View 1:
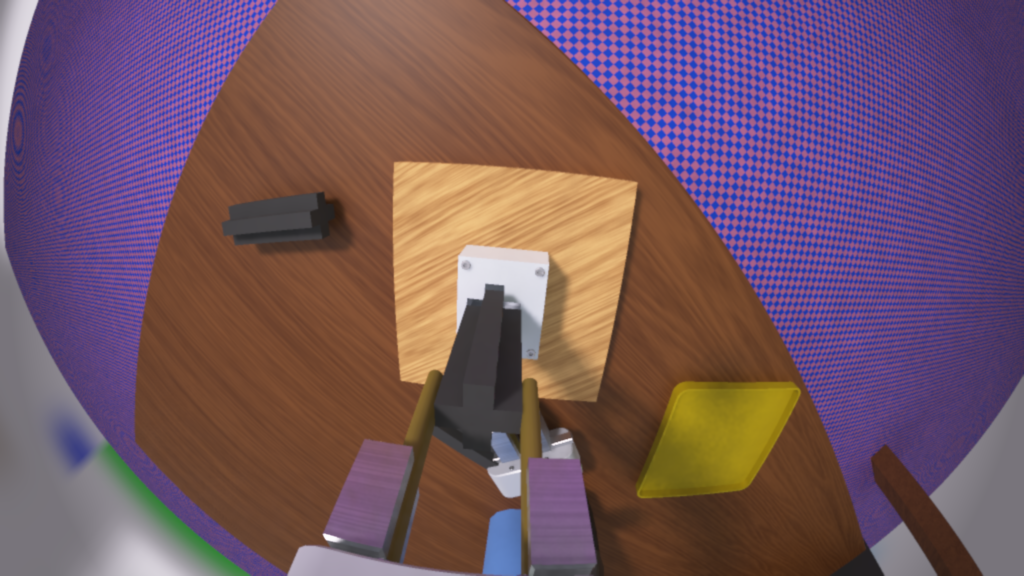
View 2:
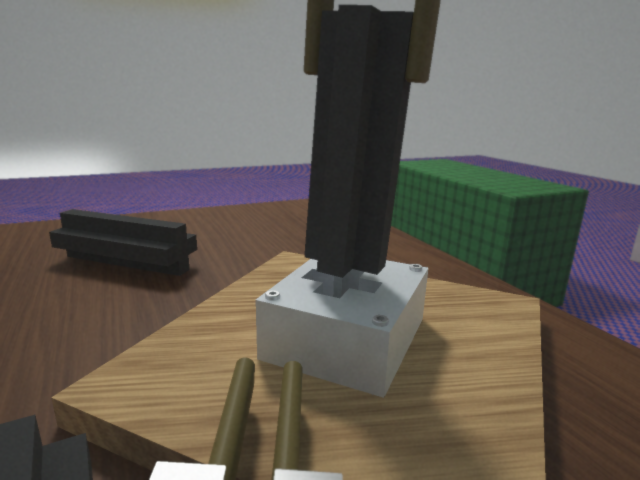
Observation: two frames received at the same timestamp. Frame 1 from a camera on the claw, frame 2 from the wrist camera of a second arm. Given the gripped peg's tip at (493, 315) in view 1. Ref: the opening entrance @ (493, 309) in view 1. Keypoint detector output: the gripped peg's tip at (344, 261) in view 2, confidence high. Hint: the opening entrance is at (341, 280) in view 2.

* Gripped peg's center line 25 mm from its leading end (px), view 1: (490, 332)
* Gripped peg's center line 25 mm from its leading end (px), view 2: (349, 211)
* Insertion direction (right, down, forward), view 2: [-0.02, 0.94, 0.33]
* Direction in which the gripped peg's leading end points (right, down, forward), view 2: [-0.08, 0.94, 0.34]
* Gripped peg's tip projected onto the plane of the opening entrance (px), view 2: (343, 280)
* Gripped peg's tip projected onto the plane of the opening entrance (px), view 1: (494, 309)
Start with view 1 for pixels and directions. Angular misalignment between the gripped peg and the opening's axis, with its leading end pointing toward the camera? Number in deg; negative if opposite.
-1.6
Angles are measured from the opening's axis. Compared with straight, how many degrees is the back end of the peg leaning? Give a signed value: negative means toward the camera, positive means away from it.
-1.6°
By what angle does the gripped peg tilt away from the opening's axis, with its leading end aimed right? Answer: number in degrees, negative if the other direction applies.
-2.7
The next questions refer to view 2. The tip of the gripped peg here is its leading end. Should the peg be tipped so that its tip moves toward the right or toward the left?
Its tip should move toward the right.
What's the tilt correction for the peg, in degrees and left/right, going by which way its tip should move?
3.2° right
